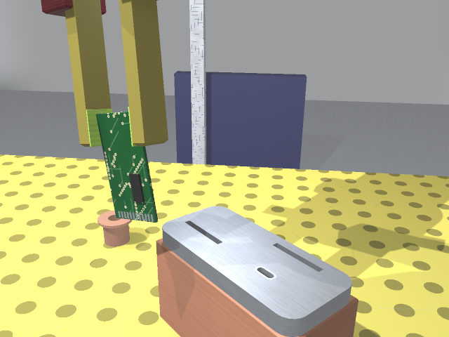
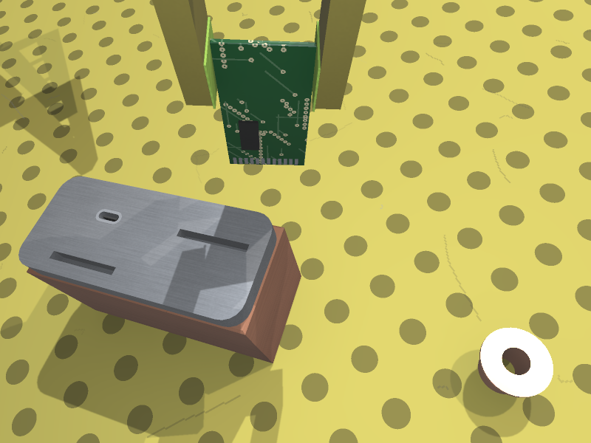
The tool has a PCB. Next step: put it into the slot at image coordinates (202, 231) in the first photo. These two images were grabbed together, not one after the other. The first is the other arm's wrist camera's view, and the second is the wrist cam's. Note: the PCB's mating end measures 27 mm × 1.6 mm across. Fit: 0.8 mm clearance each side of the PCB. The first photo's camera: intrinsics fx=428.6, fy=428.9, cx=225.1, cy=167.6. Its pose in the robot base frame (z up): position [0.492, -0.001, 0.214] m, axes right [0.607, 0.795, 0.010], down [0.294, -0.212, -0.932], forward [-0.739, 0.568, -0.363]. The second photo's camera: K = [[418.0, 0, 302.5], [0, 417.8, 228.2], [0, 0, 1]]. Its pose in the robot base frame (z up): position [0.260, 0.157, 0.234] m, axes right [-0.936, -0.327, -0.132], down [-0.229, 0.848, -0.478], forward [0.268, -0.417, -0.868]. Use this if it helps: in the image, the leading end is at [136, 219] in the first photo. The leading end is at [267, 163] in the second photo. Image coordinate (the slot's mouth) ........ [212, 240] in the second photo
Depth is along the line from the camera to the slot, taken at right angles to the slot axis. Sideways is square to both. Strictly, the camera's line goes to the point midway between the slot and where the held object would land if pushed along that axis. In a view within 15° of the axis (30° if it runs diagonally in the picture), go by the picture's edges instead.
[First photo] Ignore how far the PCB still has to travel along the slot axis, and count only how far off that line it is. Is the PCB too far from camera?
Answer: No

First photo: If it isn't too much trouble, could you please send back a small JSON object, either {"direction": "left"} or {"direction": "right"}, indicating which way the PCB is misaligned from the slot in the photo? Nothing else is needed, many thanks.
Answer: {"direction": "left"}

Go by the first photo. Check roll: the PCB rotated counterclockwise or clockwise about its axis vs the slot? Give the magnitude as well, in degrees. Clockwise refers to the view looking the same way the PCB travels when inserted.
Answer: 18° counterclockwise

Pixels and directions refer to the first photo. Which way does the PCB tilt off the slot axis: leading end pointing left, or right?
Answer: right

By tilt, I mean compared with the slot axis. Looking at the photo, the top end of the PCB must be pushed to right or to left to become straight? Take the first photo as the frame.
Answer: right

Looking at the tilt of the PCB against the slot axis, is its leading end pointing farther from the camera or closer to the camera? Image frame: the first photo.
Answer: closer

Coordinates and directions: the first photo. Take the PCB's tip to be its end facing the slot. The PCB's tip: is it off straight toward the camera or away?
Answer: Toward, by 9°.
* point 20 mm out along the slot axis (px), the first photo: [202, 196]
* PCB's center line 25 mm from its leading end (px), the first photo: [127, 170]
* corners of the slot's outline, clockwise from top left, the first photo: [184, 222], [189, 220], [222, 242], [217, 244]
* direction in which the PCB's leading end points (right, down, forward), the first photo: [0.13, 0.97, 0.23]
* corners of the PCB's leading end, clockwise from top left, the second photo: [230, 160], [304, 162], [304, 165], [230, 164]
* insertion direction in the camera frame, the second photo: [0.13, 0.48, 0.87]
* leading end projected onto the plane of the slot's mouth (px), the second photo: [273, 180]
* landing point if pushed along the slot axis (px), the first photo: [137, 239]

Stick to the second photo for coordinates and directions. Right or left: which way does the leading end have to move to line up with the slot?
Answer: left

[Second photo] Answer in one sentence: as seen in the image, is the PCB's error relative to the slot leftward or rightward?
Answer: Its error is rightward.
